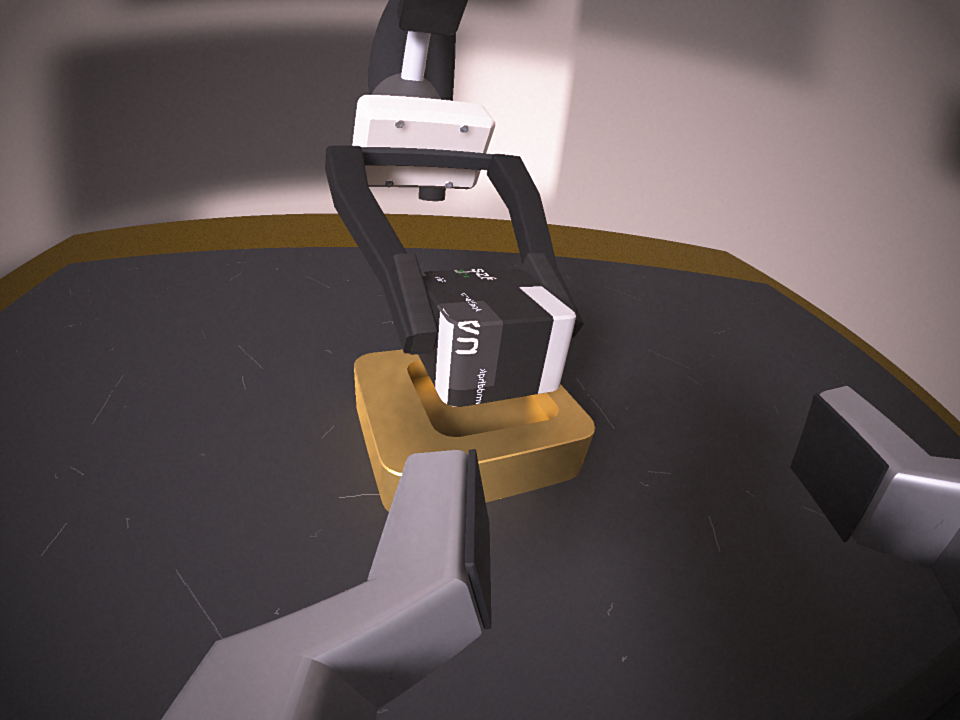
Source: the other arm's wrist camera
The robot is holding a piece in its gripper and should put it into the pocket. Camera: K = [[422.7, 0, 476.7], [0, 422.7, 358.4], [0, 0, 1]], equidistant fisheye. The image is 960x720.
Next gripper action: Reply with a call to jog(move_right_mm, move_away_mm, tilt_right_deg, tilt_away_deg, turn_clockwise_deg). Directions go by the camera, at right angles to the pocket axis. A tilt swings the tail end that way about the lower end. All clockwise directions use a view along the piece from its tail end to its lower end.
jog(-0.3, 0.4, 0, 0, 0)
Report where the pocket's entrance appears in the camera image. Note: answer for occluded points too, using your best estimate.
(480, 387)
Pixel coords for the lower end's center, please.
(484, 365)
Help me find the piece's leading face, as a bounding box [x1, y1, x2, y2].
[413, 333, 561, 409]
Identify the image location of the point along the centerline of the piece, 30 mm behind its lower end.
(493, 292)
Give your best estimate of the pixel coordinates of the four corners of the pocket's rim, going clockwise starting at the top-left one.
(403, 361), (509, 349), (566, 416), (438, 440)
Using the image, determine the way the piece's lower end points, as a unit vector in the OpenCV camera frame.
[-0.10, 0.85, 0.52]
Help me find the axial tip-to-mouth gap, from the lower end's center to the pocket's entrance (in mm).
11 mm
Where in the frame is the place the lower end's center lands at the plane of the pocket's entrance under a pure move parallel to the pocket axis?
(480, 388)
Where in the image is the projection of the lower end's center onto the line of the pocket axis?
(483, 364)
